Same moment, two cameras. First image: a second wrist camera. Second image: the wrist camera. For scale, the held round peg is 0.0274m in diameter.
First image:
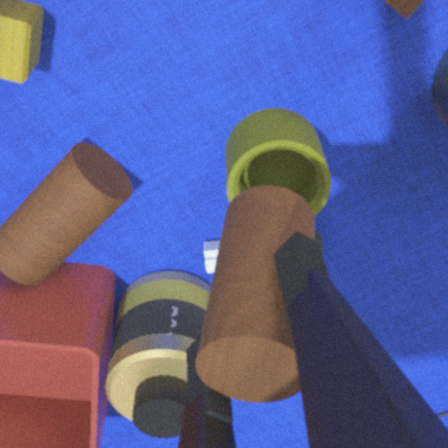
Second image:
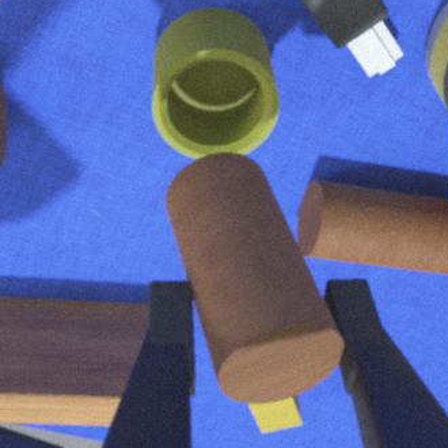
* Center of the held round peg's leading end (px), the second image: (216, 194)
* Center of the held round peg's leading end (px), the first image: (269, 221)
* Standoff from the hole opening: 29.1 mm
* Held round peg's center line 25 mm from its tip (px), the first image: (262, 280)
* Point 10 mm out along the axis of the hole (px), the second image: (218, 128)
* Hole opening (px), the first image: (278, 188)

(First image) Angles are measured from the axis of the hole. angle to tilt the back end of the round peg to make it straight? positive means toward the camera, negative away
+5.8°

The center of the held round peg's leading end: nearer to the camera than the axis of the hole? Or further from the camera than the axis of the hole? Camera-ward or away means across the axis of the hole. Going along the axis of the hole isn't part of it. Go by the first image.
Nearer

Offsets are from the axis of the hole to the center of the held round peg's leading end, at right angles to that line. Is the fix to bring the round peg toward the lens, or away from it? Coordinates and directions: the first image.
Away from the lens, 6.5 mm.
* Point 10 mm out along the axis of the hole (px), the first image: (281, 203)
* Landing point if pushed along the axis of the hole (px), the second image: (211, 132)

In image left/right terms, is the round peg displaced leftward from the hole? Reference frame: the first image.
Yes

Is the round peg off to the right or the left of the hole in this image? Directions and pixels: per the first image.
The left
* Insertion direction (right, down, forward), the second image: [-0.05, -0.67, 0.74]
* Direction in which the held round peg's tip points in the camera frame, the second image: [-0.25, -0.69, 0.68]
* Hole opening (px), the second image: (216, 108)
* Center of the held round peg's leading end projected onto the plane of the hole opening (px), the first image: (262, 174)
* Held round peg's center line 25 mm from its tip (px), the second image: (242, 262)
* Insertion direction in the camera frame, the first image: [-0.01, -0.60, 0.80]
